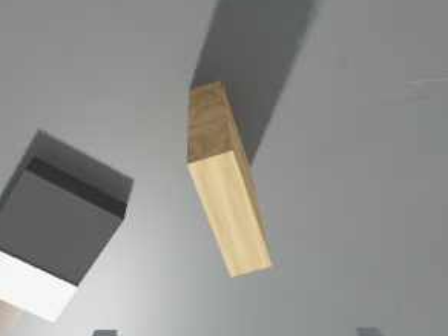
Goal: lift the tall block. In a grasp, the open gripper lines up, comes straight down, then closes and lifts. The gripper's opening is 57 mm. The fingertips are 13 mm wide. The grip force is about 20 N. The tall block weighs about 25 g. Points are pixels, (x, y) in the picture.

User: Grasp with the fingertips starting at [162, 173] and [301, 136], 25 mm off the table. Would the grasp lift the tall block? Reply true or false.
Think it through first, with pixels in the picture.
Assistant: Way in: clear.
The fingers overlap it by 39 mm from their tips.
Width at the pads: 15 mm
Once gripped, the pads press on it head-on.
Weight: about 25 g
Center of mass: [225, 166], 1 mm horizontally from the middle of where it's gripped
The pads can hold that.
Answer: true
